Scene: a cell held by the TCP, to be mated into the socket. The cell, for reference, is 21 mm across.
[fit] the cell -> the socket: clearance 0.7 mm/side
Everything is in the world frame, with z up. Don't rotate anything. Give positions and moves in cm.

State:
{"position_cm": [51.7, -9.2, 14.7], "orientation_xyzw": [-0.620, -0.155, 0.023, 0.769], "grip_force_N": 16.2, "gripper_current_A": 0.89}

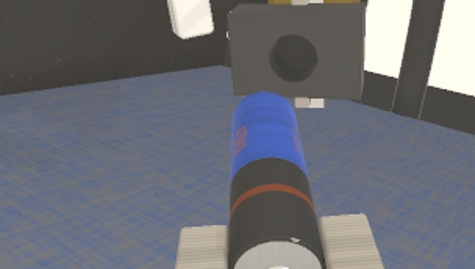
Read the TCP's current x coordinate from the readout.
51.7 cm
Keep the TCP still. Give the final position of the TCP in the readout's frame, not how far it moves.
[51.7, -9.2, 14.7]
